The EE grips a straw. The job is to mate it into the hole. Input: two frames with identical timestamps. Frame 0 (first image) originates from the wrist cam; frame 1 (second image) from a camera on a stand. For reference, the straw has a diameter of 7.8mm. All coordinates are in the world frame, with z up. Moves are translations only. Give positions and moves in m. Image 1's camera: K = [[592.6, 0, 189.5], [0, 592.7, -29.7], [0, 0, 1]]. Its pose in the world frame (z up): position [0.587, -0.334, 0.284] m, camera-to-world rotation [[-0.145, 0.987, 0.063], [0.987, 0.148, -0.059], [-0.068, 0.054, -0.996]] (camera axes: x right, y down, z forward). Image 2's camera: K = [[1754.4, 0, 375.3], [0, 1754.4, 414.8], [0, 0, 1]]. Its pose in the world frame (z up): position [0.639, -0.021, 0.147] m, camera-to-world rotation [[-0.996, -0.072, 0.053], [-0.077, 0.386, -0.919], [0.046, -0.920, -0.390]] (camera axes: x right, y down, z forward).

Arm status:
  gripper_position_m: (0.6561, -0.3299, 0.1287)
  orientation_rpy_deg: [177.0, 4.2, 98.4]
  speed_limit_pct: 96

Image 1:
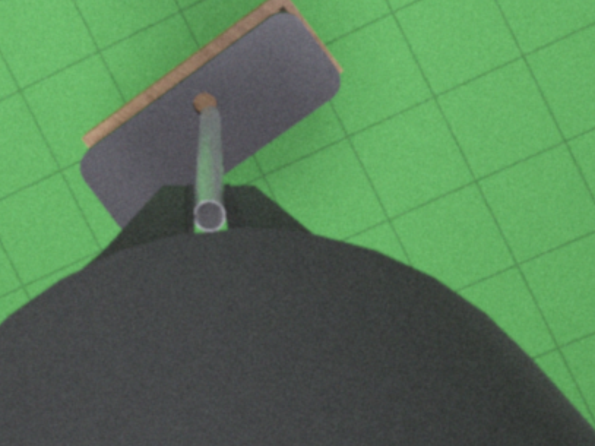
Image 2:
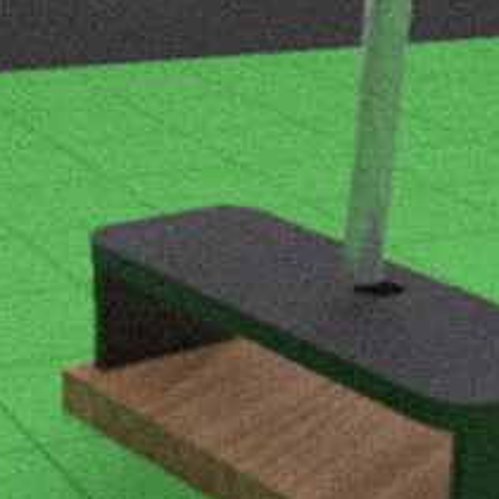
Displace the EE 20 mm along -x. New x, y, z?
(0.6361, -0.3299, 0.1287)
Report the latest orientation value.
[177.0, 4.2, 98.4]
